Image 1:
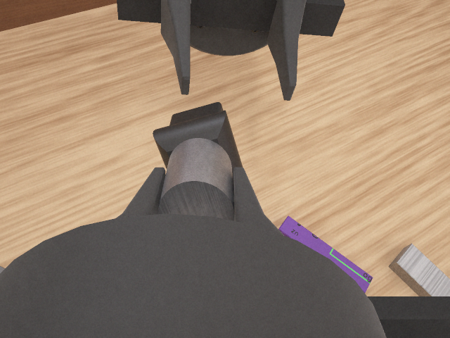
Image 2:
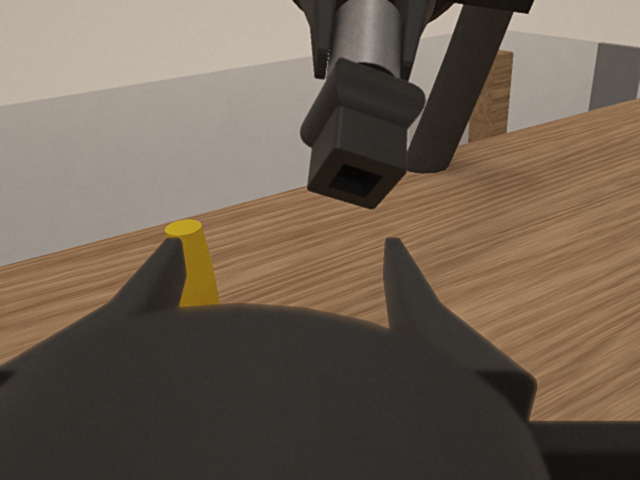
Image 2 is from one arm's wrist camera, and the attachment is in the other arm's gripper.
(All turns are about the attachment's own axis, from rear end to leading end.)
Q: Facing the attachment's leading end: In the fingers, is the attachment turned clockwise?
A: yes
